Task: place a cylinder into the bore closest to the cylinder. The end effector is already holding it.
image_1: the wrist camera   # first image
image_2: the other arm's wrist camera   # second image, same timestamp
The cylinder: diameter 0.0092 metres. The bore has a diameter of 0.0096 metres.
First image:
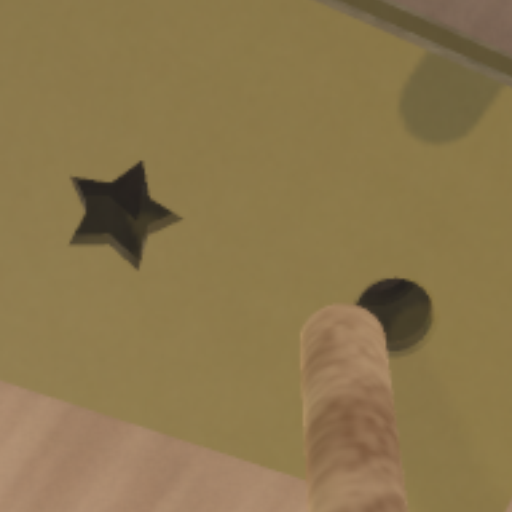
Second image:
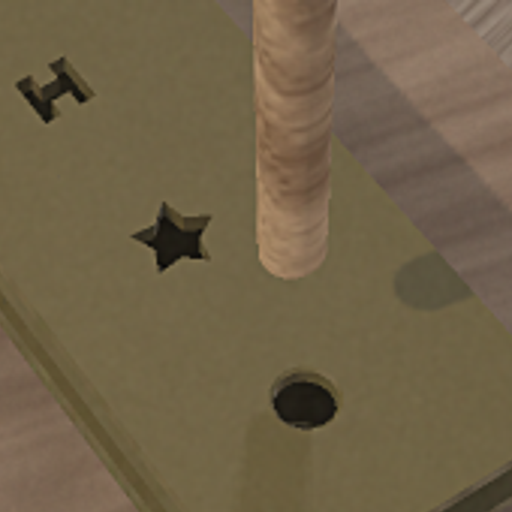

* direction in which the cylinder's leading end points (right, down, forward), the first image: [-0.14, -0.55, 0.82]
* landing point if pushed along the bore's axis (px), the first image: (323, 266)

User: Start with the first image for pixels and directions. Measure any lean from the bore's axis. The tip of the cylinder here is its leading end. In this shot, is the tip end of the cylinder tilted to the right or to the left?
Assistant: It's tilted to the right.

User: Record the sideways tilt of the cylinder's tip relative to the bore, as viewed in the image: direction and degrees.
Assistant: Right, 4.2°
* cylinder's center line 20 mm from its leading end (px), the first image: (351, 435)
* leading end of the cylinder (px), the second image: (292, 249)
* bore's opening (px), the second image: (306, 397)

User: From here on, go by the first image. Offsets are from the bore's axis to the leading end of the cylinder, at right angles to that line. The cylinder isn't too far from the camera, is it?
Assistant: No, it isn't.

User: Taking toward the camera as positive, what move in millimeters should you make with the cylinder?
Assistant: -8.7 mm
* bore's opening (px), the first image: (394, 317)

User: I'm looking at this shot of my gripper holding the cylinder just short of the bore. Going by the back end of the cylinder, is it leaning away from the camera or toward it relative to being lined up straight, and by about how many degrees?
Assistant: Away from the camera, 1.7°

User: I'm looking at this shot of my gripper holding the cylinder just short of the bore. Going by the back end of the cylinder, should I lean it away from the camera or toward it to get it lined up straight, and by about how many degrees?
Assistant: Toward the camera, 1.7°
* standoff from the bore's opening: 0.0214 m
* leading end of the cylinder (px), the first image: (342, 342)
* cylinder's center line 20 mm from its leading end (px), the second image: (293, 152)
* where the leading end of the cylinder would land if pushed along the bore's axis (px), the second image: (280, 337)
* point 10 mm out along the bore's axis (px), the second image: (312, 360)
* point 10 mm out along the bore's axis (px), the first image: (405, 352)
